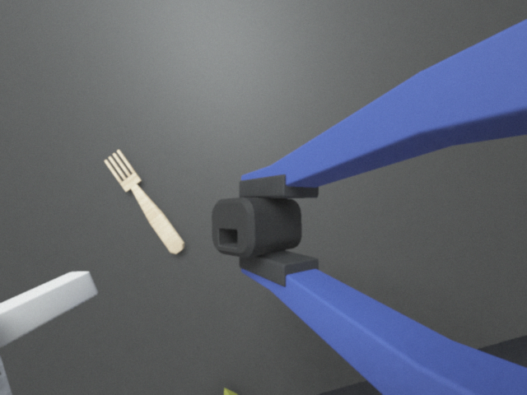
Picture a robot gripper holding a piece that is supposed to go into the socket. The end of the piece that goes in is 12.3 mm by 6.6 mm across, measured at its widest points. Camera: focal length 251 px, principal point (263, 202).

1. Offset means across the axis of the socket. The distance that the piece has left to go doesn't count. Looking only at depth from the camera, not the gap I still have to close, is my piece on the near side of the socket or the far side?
It's on the near side.
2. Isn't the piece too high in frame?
No
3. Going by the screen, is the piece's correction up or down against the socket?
The correction is up on the screen.
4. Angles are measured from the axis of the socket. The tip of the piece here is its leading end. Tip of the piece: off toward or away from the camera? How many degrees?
Away, 9°
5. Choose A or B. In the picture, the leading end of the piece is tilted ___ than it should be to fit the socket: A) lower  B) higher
B
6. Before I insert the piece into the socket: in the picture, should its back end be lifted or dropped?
Lifted
